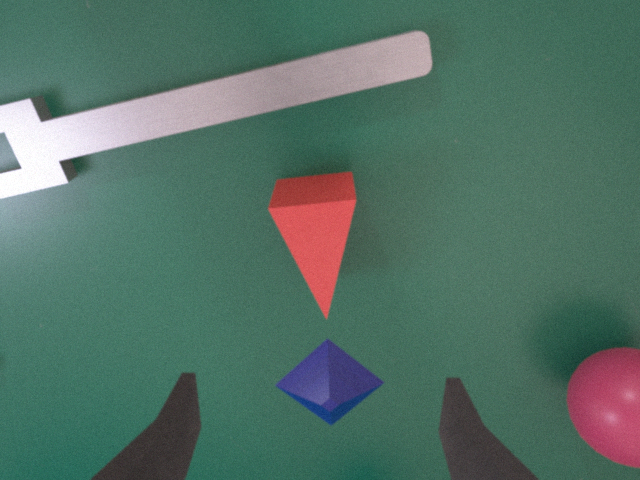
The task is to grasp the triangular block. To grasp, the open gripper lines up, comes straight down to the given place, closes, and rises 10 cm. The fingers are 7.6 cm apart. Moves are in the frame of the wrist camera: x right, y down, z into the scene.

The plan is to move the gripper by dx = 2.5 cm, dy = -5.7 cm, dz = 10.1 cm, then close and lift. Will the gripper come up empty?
Yes

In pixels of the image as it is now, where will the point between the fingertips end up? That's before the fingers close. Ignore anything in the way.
(369, 228)

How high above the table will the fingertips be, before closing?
2.8 cm
